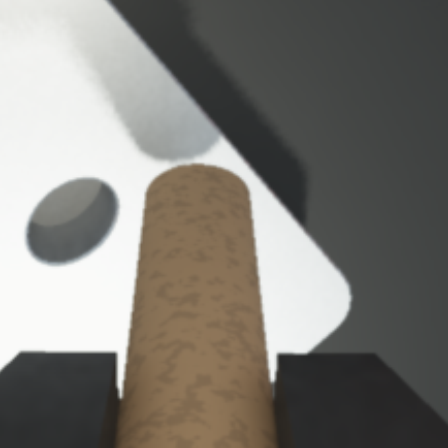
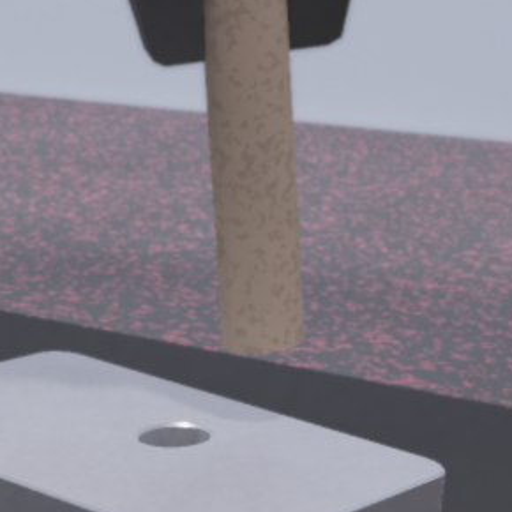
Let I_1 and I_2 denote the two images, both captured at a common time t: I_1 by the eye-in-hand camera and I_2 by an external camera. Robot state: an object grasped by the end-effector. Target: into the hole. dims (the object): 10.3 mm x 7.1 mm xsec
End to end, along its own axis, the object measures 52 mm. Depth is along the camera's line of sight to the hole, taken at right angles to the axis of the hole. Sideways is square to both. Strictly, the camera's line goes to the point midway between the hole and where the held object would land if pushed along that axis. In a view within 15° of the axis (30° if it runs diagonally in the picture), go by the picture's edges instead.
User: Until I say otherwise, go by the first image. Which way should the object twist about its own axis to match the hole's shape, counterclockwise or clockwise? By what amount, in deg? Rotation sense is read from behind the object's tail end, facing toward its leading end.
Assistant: counterclockwise, 39.5°
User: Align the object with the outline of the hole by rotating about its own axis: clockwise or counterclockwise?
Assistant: counterclockwise
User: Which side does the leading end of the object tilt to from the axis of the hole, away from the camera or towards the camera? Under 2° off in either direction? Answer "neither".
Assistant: towards
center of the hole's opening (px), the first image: [72, 222]
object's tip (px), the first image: [197, 197]
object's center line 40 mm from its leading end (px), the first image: [196, 430]
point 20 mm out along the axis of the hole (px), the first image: [88, 279]
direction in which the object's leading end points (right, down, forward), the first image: [0.03, -0.39, 0.92]
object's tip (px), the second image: [263, 340]
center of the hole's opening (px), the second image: [174, 434]
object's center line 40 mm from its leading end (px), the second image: [245, 32]
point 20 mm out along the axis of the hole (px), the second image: [187, 275]
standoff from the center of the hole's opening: 11 mm
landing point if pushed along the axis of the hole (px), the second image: [256, 424]
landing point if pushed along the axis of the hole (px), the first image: [179, 174]
